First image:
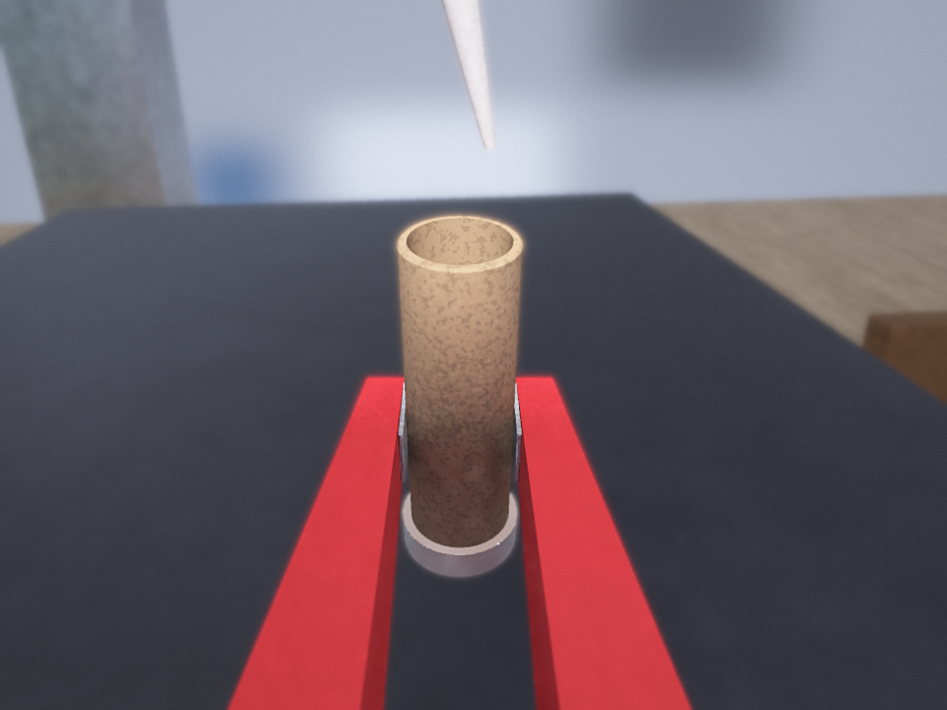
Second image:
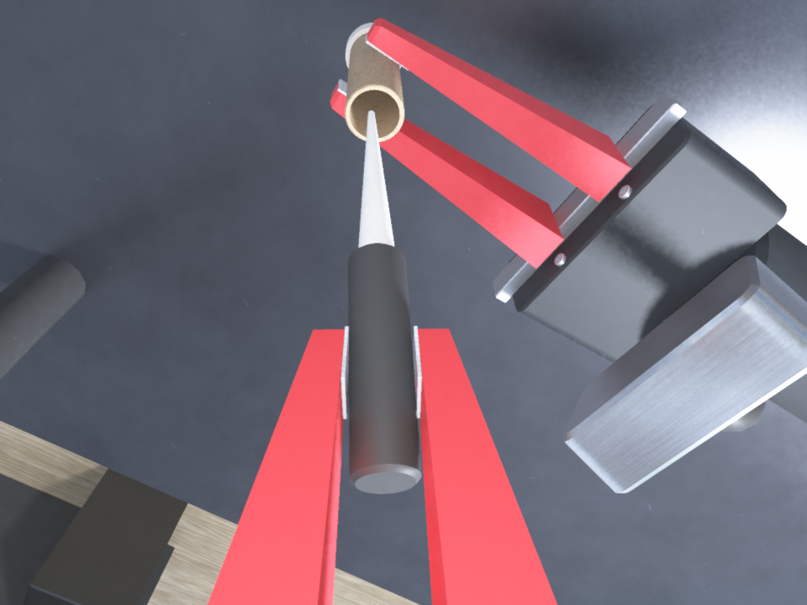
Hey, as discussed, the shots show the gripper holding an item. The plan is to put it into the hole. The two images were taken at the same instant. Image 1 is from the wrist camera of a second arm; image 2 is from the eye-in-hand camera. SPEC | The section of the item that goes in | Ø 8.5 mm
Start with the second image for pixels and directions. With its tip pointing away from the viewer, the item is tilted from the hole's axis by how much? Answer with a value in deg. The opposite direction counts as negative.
-15
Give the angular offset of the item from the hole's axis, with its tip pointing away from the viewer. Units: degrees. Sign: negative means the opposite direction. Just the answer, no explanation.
-15
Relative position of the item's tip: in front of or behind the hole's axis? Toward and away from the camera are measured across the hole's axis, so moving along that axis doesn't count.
in front
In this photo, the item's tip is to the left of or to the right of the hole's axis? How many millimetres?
left, 0.9 mm
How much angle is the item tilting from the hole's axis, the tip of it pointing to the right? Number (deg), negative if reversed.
-1
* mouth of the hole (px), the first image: (460, 240)
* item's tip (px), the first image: (489, 146)
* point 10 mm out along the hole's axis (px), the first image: (460, 169)
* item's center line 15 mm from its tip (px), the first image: (466, 31)
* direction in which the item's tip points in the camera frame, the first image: [0.20, 0.70, 0.68]
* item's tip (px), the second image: (371, 113)
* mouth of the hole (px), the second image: (374, 114)
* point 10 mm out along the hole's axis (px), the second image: (374, 128)
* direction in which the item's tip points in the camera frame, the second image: [-0.05, -0.81, 0.59]
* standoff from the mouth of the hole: 11.9 mm
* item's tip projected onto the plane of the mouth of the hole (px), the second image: (371, 97)
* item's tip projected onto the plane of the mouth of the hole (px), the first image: (488, 229)
